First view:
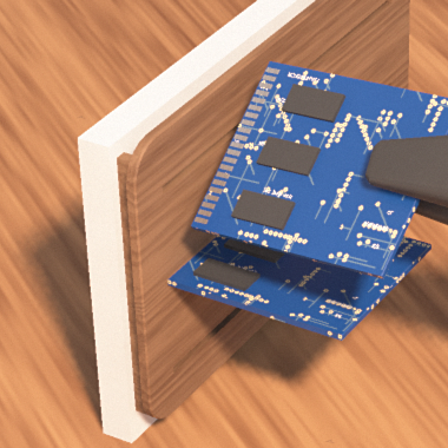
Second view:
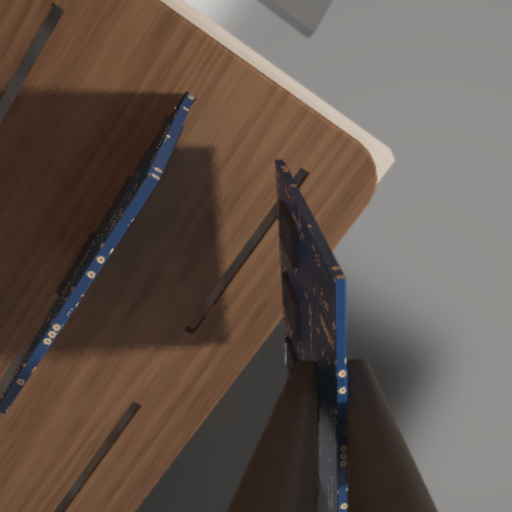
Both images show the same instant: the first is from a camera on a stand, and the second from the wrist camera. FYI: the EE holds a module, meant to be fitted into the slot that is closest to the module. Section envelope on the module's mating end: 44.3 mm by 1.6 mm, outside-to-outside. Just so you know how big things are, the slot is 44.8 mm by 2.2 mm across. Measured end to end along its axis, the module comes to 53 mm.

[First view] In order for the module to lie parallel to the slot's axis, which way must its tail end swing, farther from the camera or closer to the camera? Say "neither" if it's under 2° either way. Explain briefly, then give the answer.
Leading end at (231, 144)
30 mm back along its center line: (336, 169)
If it were straight, that would be at (344, 176)
The difference has a component of 7.8 px closer to the camera
At about 1.87 px/mm, that's 7.8 / 1.87 = 4.2 mm
Its tail end leans asin(4.2 / 30) = 8° that way, so its leading end points farther from the camera
Answer: Farther

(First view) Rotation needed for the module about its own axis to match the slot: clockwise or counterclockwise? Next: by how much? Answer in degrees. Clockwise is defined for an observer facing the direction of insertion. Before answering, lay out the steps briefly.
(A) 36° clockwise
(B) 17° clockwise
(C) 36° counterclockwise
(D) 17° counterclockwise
Across its leading end, its midline runs from (192, 226) to (270, 63)
Matched to the slot, that would run from (173, 185) to (286, 106)
So it's rolled about 36° counterclockwise
Answer: A

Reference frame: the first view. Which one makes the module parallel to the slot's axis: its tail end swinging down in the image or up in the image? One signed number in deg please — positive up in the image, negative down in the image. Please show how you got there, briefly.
Leading end at (231, 144)
30 mm back along its center line: (336, 169)
If it were straight, that would be at (344, 176)
The difference has a component of 5.1 px up in the image
At about 4.46 px/mm, that's 5.1 / 4.46 = 1.1 mm
Its tail end leans asin(1.1 / 30) = 2° that way, so its leading end points down in the image
Answer: -2

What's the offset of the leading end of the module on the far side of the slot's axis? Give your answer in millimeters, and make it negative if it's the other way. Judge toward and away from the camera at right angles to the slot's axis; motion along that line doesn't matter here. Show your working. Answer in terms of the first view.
The first view: leading end at (231, 144), slot at (213, 147)
The second view: leading end at (284, 266), slot at (244, 254)
Let g be the gap along the axis, d the offset away from the first view's camera, and s the offset downward in the first view
s ≈ -1.9 mm
In the first view it looks 3.7 mm out along the axis: 0.88 g + 0.48 d = 3.7
In the second view it looks 7.9 mm across the axis (right is positive): -0.88 d - 0.48 s = 7.9
Solving: g = 8.5 mm, d = -7.9 mm
Answer: -7.9

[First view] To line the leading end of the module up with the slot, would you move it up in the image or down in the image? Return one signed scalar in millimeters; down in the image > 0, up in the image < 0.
1.9

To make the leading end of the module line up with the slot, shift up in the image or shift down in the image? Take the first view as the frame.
Down

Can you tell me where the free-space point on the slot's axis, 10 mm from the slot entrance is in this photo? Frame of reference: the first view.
(249, 158)

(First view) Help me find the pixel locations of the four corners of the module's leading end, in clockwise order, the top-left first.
(268, 62), (271, 65), (194, 228), (190, 224)

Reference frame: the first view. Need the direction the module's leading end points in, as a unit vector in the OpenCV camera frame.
[-0.81, -0.26, 0.53]

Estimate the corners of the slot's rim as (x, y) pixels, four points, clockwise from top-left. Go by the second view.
(300, 167), (310, 173), (193, 334), (183, 330)

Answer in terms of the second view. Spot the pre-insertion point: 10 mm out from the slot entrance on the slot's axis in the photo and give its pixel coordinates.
(242, 275)

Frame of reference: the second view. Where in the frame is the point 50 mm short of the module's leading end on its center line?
(336, 407)

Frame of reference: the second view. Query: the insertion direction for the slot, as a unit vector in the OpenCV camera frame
[-0.18, -0.46, 0.87]

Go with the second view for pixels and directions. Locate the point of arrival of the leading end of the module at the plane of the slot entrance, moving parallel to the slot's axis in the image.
(284, 249)

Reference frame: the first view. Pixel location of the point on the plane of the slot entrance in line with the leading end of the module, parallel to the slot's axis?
(200, 135)

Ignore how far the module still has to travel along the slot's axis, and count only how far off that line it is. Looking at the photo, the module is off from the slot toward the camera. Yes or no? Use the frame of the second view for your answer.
Yes

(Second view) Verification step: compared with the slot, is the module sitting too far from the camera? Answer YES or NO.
NO

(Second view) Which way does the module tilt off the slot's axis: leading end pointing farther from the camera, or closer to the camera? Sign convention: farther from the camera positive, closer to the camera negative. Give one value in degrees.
1
